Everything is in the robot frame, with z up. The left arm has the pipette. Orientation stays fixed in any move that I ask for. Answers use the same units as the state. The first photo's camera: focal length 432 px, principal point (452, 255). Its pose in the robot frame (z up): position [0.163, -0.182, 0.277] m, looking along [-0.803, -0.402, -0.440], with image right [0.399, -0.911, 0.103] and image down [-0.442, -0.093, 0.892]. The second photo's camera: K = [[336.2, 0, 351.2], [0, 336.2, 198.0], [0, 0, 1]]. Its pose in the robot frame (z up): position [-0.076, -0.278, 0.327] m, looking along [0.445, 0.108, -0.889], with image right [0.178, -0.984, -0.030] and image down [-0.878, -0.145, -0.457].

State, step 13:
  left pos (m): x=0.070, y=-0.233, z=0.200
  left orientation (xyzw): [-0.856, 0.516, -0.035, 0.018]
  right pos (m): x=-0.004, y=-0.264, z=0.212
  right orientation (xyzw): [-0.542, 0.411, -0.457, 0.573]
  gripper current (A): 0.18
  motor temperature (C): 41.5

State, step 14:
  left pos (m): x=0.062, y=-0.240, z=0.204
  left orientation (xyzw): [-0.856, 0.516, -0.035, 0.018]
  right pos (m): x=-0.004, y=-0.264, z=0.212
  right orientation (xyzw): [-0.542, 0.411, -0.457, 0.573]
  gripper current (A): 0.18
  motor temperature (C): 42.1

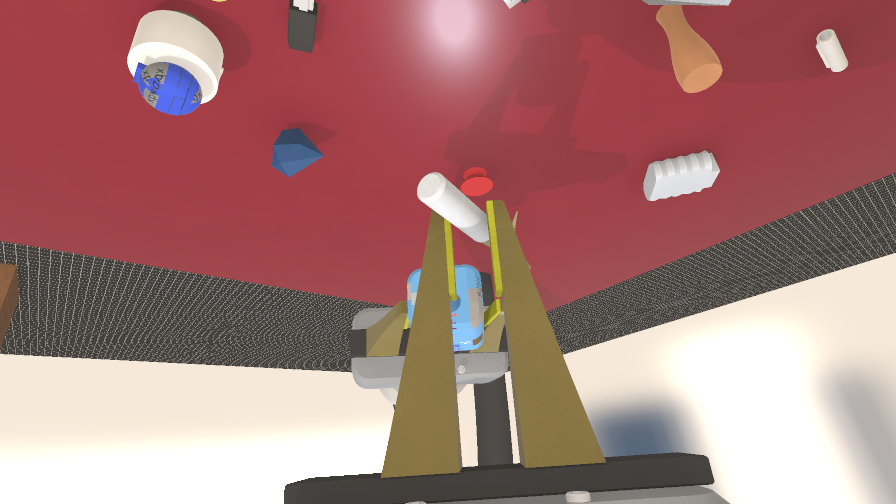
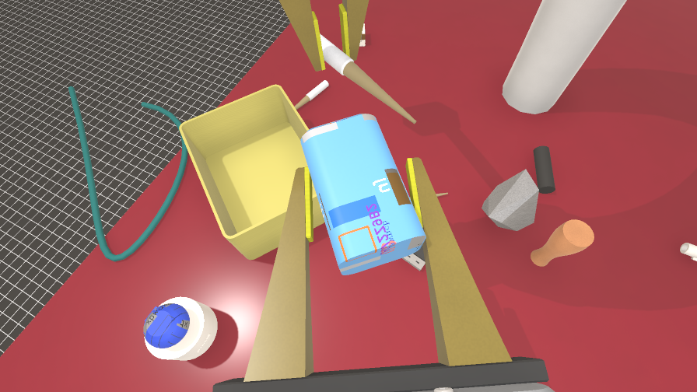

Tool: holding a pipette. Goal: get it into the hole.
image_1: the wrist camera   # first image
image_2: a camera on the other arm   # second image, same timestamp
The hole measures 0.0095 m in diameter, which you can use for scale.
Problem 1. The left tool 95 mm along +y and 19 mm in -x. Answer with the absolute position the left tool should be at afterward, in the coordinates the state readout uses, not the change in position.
x=0.043, y=-0.145, z=0.204
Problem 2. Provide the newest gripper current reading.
0.18 A
